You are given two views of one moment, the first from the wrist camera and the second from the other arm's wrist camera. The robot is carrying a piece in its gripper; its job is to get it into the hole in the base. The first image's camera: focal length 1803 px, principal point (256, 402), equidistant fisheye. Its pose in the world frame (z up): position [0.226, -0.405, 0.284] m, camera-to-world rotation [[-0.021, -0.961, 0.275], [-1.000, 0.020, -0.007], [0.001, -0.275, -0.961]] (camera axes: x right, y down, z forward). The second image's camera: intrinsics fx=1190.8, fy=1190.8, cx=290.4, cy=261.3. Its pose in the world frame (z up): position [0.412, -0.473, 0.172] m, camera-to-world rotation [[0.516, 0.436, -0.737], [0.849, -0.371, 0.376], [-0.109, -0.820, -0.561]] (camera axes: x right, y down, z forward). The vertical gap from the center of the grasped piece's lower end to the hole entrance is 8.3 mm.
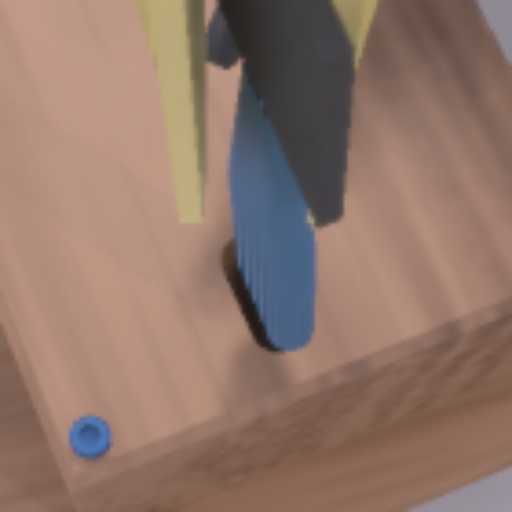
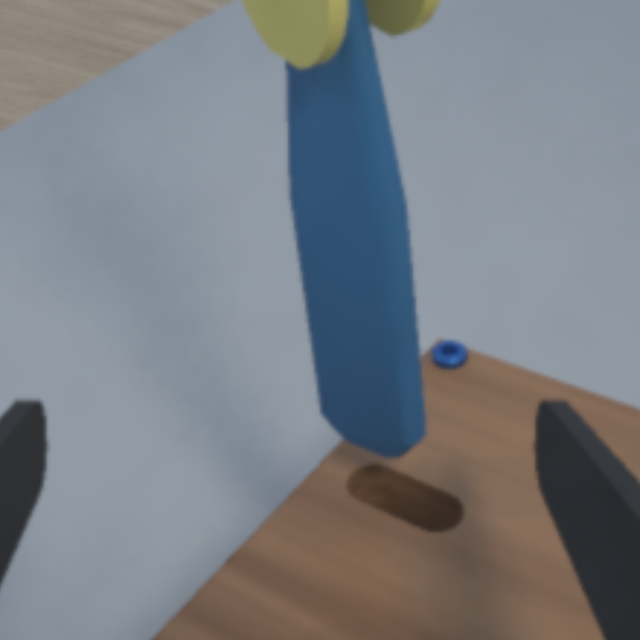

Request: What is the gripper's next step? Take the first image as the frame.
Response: Swing the piece's upper end 4° away from the camera, pivoting on its bottom. Shift the piece 1.7 mm left and 4.0 mm away from the camera. Then push it straight in.
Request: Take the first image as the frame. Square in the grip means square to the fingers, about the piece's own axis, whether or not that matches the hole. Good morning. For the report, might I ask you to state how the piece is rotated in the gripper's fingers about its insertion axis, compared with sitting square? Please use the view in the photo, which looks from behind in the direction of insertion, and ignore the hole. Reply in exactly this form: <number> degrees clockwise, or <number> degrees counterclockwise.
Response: 22 degrees counterclockwise
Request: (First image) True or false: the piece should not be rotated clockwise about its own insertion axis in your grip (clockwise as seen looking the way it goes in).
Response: False
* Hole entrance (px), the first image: (263, 292)
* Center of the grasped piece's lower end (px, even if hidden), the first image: (275, 300)
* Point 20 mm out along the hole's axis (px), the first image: (264, 240)
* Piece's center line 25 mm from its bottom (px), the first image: (273, 246)
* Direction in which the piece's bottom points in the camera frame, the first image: [0.02, 0.21, 0.98]
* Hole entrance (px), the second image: (404, 497)
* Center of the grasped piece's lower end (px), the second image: (375, 443)
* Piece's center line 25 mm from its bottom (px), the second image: (357, 292)
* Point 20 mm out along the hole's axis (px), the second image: (395, 390)
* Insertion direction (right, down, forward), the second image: [0.11, 0.82, 0.56]
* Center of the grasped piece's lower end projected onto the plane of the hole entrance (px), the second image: (379, 485)
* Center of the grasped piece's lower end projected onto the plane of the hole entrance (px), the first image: (274, 320)
